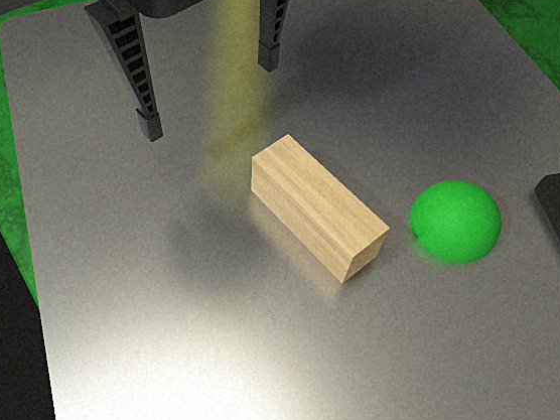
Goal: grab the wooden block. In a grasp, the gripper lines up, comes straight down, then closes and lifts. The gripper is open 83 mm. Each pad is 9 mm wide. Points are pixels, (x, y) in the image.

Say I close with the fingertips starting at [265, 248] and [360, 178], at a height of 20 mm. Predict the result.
It's held firmly, and lifts cleanly.
